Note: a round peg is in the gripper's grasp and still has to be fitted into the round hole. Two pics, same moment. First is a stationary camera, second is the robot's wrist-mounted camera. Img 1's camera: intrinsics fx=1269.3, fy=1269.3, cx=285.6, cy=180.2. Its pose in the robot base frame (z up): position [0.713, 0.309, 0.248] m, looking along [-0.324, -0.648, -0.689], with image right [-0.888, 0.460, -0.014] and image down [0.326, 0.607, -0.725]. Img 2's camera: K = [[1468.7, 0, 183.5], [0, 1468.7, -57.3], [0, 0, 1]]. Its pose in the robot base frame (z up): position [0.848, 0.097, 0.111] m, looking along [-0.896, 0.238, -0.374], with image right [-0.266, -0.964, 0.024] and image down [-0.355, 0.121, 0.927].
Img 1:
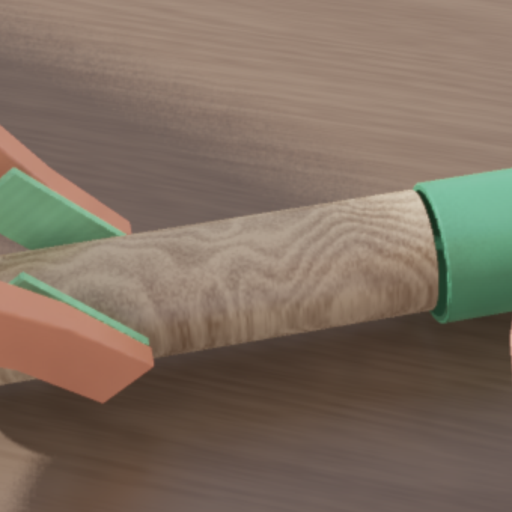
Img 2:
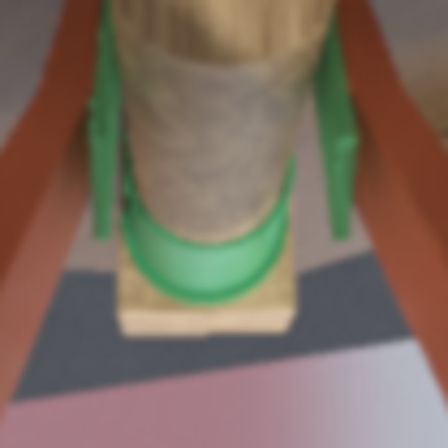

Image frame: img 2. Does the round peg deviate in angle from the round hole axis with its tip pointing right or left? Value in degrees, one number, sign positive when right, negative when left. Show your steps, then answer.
Tip at [209, 168]
50 mm back along its center line: [214, 86]
If it were straight, that would be at [214, 86]
The difference has a component of 0.0 px left
At about 7.09 px/mm, that's 0.0 / 7.09 = 0.0 mm
Its rear end leans asin(0.0 / 50) = 0° that way
Final answer: 0
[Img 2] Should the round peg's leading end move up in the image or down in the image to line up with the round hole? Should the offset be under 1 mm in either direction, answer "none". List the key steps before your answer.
Tip at [209, 168], round hole at [208, 162]
Gap along the axis ≈ 1.8 mm
Pushed straight in, it lands at [208, 171]
Its miss has a component of 8.1 px down in the image
Scale that way ≈ 5.66 px/mm
Offset = 8.1 / 5.66 = 1.4 mm
Final answer: up
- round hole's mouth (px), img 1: [428, 253]
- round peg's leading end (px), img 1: [420, 249]
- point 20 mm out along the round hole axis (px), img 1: [336, 268]
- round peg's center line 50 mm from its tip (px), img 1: [185, 288]
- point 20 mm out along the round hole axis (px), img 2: [210, 133]
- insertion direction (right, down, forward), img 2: [0.00, 0.37, 0.93]
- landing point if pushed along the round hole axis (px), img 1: [428, 248]
